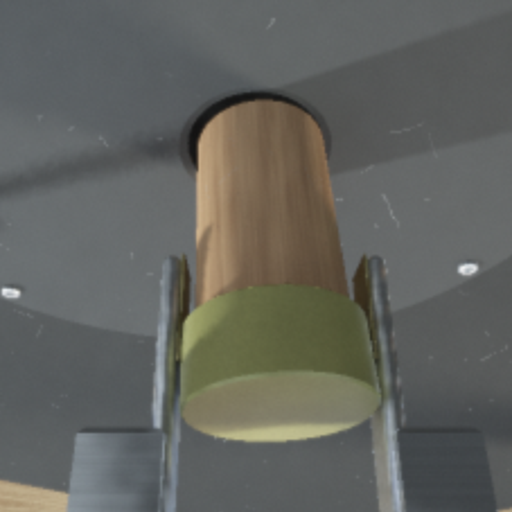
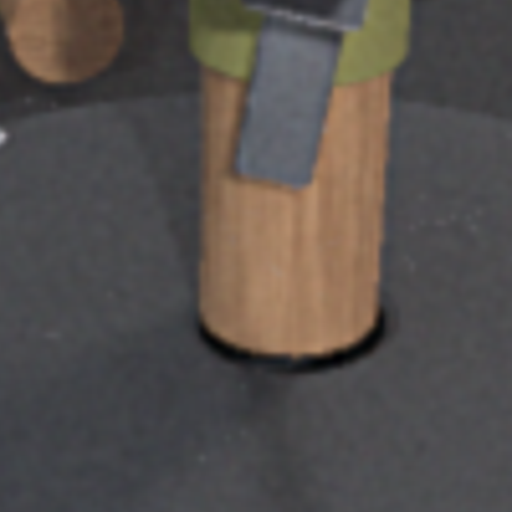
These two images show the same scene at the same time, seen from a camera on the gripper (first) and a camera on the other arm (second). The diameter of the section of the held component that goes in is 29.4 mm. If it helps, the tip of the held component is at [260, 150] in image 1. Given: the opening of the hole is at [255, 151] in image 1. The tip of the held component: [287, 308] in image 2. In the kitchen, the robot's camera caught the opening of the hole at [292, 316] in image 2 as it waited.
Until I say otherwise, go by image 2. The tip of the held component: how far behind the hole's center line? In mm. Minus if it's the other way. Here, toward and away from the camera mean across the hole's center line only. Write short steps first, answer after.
Image 2: leading end at [287, 308], hole at [292, 316]
Image 1: leading end at [260, 150], hole at [255, 151]
Let g be the gap along the axis, d the offset away from image 2's camera, and s the offset to the right in image 2
s ≈ -0.7 mm
In image 2 it looks 1.3 mm out along the axis: 0.85 g + 0.52 d = 1.3
In image 1 it looks 1.3 mm across the axis (right is positive): 0.99 d + 0.1 s = 1.3
Solving: g = 0.7 mm, d = 1.4 mm
Answer: 1.4
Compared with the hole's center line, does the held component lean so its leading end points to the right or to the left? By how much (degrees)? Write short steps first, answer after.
Leading end at [287, 308]
20 mm back along its center line: [292, 202]
If it were straight, that would be at [287, 202]
The difference has a component of 4.4 px to the right
At about 6.17 px/mm, that's 4.4 / 6.17 = 0.7 mm
Its back end leans asin(0.7 / 20) = 2° that way, so its leading end points to the left
Answer: Left, 2°
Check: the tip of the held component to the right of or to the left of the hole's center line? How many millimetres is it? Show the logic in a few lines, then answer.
Leading end at [287, 308], hole at [292, 316]
Gap along the axis ≈ 0.7 mm
Pushed straight in, it lands at [287, 312]
Its miss has a component of 4.2 px to the left
Scale that way ≈ 5.97 px/mm
Offset = 4.2 / 5.97 = 0.7 mm
Answer: Left, 0.7 mm
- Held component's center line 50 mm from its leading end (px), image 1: [275, 344]
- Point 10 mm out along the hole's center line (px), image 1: [256, 181]
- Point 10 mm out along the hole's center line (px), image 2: [292, 264]
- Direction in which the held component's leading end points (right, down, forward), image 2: [-0.02, 0.88, 0.48]
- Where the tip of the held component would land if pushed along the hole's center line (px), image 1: [260, 148]
